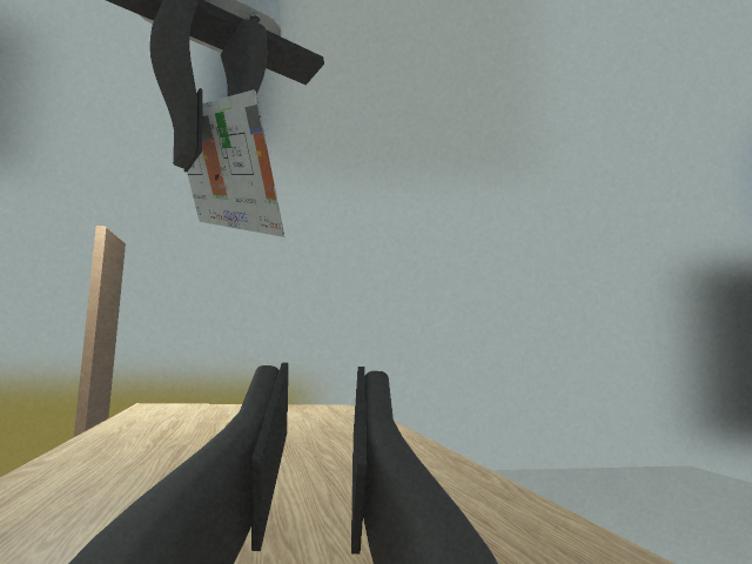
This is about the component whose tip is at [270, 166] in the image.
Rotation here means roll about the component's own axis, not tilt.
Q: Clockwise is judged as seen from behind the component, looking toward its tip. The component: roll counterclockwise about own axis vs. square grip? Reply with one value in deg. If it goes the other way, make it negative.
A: -25.3
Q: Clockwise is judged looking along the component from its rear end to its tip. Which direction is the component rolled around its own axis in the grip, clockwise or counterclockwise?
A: Clockwise
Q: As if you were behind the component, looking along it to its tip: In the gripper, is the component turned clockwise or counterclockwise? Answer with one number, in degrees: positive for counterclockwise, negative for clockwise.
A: -25.3
